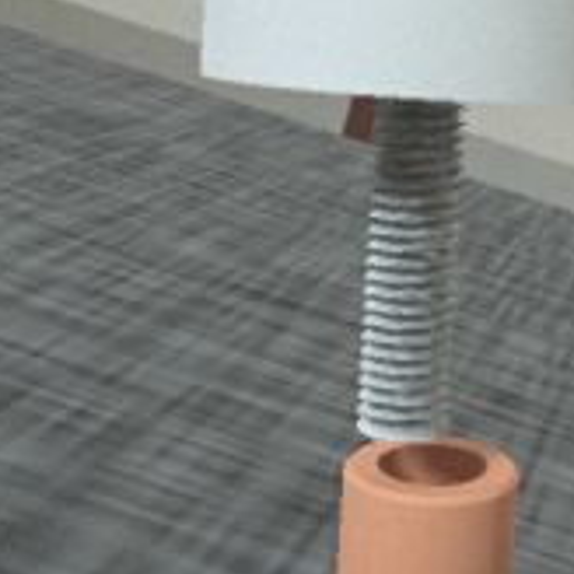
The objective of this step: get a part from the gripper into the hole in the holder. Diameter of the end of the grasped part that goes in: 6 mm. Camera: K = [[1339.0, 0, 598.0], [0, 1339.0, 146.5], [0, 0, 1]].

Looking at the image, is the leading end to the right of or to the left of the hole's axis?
left

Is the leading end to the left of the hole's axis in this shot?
yes

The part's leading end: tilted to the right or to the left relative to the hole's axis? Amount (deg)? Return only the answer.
1 degree right

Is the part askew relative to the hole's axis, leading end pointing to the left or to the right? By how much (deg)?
1 degree right

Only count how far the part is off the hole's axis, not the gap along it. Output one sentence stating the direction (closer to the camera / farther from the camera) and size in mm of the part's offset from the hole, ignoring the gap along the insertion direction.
The part is 2 mm closer to the camera.

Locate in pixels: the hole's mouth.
x=432, y=464

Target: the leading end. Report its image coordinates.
x=402, y=429

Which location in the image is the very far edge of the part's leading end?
x=404, y=416

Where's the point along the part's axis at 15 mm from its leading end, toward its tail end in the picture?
x=416, y=197

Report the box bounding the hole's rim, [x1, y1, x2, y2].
[377, 443, 488, 486]

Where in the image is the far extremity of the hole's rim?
x=433, y=444

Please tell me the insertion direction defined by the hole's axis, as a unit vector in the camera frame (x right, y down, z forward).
[-0.09, 0.99, 0.14]

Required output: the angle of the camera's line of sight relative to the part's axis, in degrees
73

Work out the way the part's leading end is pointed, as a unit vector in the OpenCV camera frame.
[-0.07, 0.99, 0.09]

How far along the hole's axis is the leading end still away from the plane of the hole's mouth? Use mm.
3 mm

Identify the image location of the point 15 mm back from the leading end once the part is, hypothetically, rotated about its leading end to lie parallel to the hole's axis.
x=418, y=199

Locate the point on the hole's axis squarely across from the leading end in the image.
x=435, y=420

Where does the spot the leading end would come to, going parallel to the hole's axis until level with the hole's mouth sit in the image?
x=399, y=474
